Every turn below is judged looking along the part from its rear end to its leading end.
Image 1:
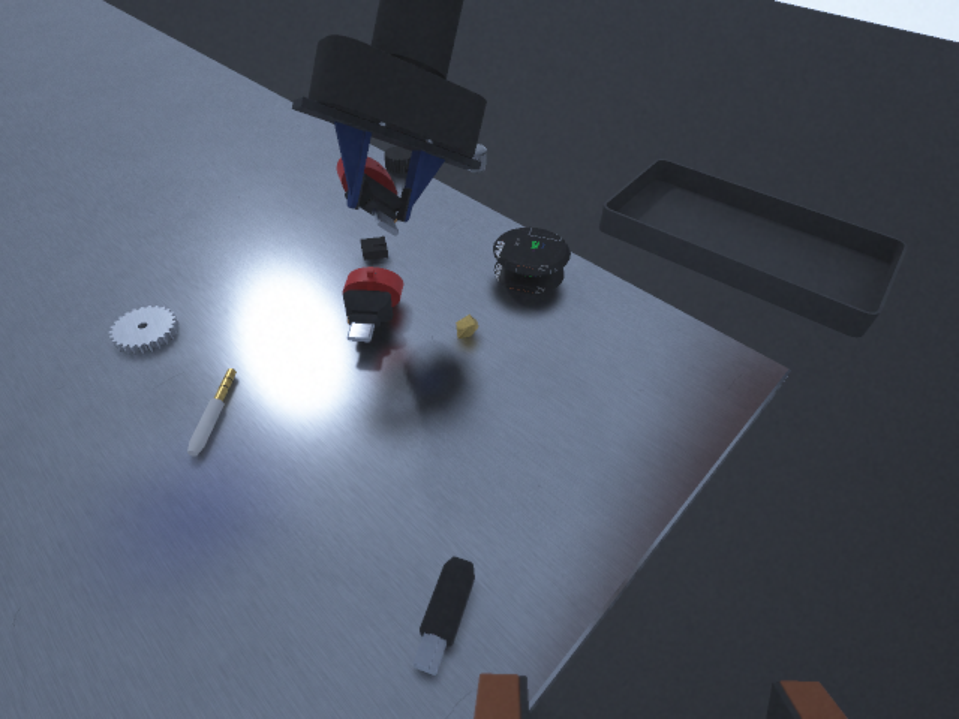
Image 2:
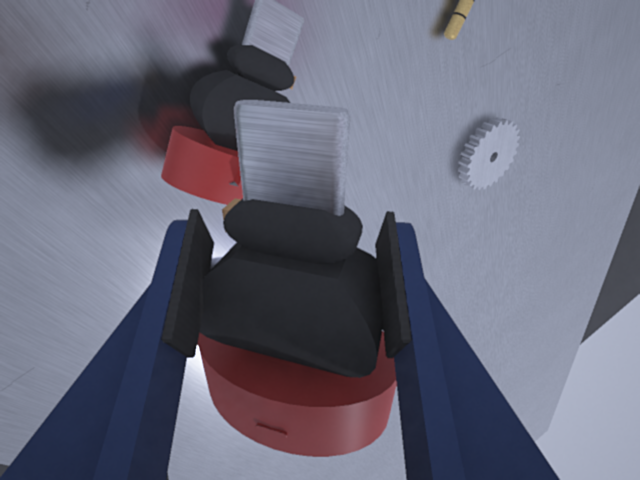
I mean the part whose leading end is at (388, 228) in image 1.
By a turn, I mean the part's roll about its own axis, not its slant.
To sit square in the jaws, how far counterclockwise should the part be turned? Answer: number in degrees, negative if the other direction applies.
-17
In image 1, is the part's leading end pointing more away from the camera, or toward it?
Toward
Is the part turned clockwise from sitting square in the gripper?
No
